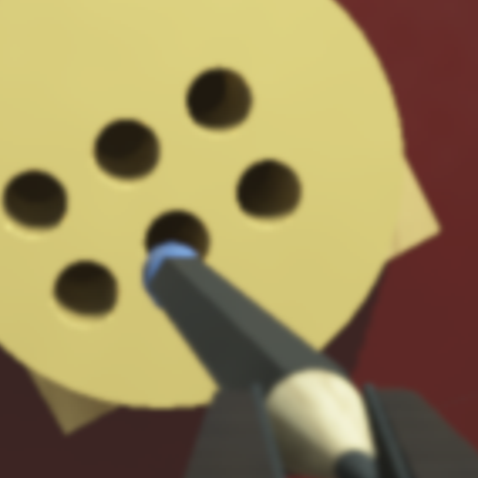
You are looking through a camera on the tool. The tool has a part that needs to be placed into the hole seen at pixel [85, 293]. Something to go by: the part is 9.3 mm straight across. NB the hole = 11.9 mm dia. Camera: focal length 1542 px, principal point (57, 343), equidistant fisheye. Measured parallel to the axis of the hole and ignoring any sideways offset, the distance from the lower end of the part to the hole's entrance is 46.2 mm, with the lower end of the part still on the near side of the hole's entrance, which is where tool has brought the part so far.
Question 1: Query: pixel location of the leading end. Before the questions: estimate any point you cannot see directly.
(171, 274)
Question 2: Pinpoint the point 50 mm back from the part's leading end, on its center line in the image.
(210, 315)
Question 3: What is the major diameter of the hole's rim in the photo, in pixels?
66 px
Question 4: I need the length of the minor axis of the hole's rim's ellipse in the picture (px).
64 px
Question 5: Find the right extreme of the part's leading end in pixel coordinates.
(195, 274)
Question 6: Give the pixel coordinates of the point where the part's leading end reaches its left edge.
(147, 274)
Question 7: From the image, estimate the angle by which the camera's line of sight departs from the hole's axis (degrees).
12°
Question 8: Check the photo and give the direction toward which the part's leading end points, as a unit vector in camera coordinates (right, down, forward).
[-0.02, -0.14, 0.99]
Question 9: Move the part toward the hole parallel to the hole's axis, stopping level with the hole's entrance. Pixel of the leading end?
(152, 226)
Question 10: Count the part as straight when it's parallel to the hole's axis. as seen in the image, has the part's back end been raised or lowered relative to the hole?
it's been raised.
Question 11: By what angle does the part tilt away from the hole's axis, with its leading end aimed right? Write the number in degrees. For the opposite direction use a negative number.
-1
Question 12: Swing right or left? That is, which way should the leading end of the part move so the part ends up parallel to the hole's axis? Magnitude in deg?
right, 1°
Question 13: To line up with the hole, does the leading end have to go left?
yes
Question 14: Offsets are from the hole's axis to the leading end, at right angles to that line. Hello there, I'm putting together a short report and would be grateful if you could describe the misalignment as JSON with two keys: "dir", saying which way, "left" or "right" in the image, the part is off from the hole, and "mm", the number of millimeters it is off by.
{"dir": "right", "mm": 12.0}
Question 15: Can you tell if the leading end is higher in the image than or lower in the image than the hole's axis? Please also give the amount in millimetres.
higher, 12.3 mm
